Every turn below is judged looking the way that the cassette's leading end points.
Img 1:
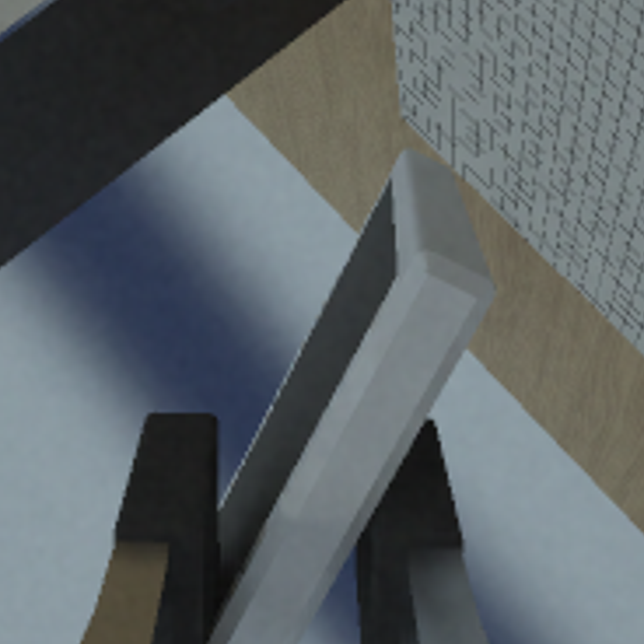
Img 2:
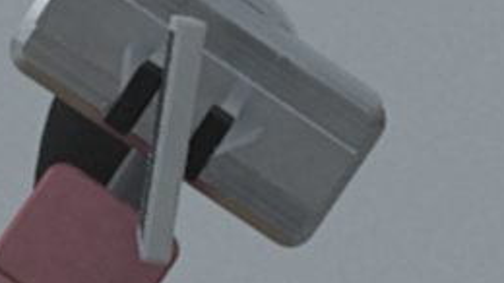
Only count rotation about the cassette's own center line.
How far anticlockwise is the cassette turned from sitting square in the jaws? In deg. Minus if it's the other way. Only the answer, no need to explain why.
-24.9
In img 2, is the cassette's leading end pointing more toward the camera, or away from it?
Toward
